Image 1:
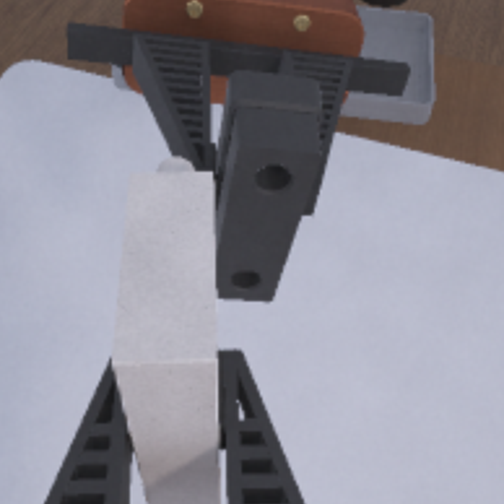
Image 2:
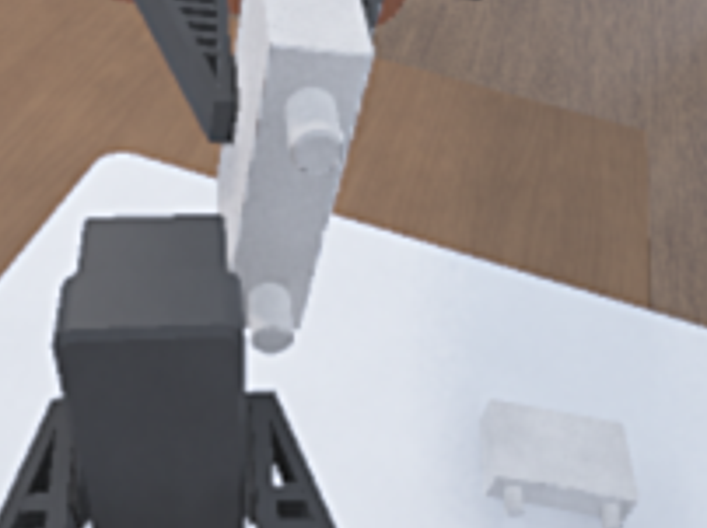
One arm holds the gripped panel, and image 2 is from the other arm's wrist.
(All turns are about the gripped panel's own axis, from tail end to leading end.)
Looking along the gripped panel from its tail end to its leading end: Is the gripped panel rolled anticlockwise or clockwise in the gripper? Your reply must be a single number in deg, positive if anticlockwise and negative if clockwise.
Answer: 0.0
